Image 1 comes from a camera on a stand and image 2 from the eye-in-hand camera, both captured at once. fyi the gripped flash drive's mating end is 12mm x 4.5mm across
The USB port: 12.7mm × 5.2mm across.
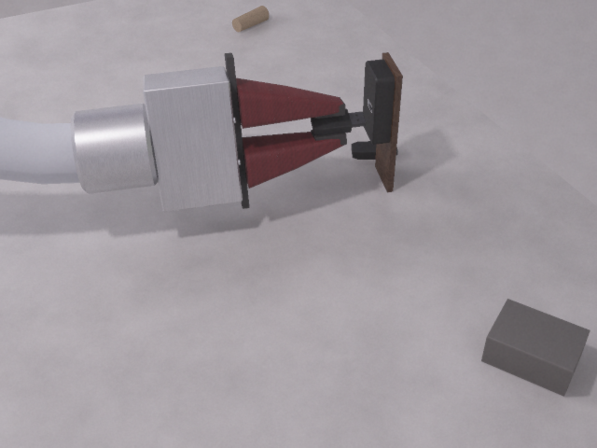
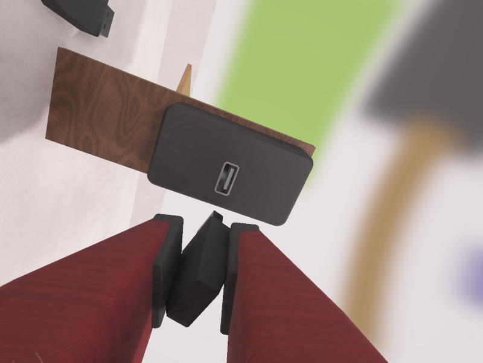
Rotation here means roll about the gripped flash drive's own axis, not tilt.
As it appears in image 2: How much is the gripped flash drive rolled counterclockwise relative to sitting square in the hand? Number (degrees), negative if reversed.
-31
